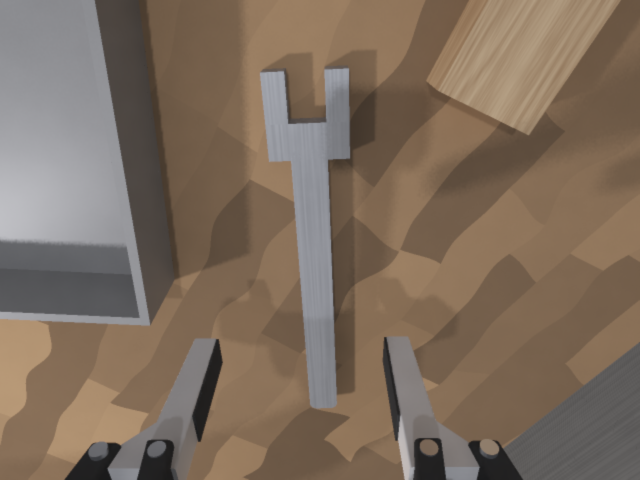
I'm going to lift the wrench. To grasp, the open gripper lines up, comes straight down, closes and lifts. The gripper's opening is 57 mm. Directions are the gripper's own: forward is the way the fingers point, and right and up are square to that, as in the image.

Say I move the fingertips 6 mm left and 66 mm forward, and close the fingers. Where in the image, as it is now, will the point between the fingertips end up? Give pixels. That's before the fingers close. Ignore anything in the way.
[294, 254]

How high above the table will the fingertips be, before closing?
4 mm

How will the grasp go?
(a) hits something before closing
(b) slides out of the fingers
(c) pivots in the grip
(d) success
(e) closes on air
d
